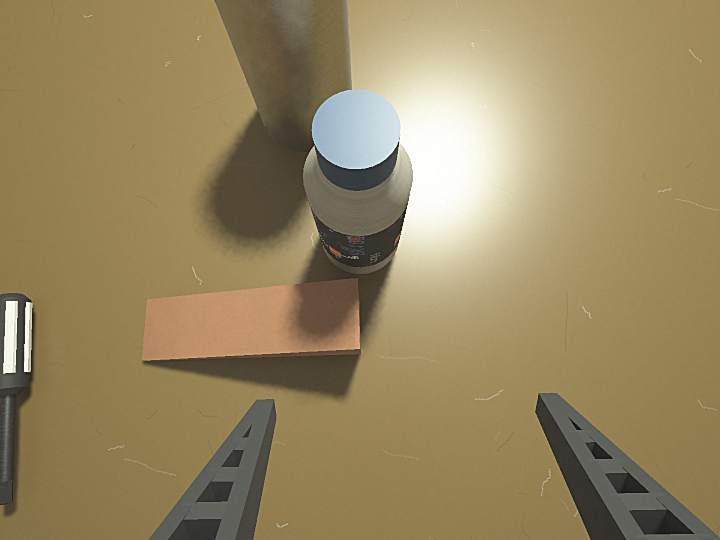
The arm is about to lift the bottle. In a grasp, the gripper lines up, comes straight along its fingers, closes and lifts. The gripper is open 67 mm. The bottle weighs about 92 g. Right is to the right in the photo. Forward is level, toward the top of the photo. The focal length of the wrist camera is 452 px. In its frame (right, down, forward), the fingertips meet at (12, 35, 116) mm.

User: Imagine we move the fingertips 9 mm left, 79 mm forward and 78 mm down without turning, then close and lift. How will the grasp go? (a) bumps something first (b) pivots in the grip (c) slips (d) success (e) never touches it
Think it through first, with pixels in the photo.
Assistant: Open fingertips: (297, 221) and (441, 218)
Their height above the table: 37 mm
Way in: clear.
The fingers overlap it by 30 mm from their tips.
Width at the pads: 41 mm
Once gripped, the pads press on it about 5° from head-on.
Weight: about 92 g
Center of mass: (359, 202)
The pads can hold that.
Answer: d
